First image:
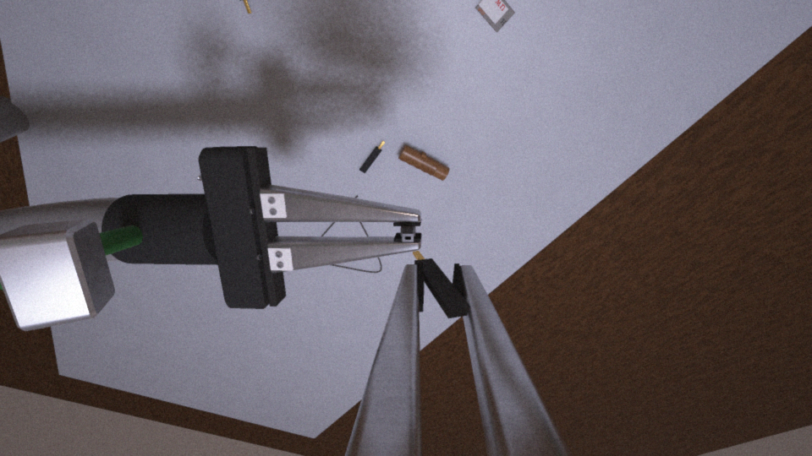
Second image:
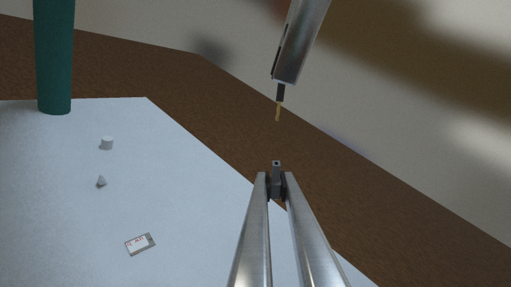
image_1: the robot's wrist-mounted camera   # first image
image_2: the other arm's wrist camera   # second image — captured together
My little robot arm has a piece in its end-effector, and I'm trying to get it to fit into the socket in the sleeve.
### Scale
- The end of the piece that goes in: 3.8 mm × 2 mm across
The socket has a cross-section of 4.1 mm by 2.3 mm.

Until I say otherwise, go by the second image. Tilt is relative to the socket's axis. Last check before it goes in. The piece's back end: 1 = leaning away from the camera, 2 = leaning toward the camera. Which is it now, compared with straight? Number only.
1

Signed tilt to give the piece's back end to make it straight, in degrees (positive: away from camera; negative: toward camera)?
-17°

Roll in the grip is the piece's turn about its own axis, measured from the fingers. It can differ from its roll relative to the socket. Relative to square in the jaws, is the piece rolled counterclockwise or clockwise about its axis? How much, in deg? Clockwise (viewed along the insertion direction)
Unclear from this view: somewhere between 22° clockwise and 20° counterclockwise. A closer look or another angle would help.

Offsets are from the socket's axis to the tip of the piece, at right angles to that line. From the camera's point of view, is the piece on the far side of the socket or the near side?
The far side

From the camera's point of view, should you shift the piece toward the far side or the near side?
The near side

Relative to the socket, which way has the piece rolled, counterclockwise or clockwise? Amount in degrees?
Unclear from this view: probably between 36° clockwise and 6° counterclockwise. A closer look or another angle would help.
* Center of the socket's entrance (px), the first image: (407, 238)
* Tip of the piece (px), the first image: (415, 252)
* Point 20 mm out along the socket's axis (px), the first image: (407, 248)
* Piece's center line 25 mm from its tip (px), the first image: (431, 273)
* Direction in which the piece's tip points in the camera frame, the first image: [-0.28, -0.36, 0.89]
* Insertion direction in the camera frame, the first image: [0.01, -0.27, 0.96]
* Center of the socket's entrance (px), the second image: (276, 163)
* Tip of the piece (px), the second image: (276, 120)
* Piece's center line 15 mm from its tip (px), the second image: (279, 98)
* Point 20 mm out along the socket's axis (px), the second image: (277, 137)
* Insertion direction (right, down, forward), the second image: [0.00, 0.90, 0.44]
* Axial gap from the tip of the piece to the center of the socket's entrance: 30.1 mm
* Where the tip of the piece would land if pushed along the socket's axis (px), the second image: (274, 159)
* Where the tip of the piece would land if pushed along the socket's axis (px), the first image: (415, 236)
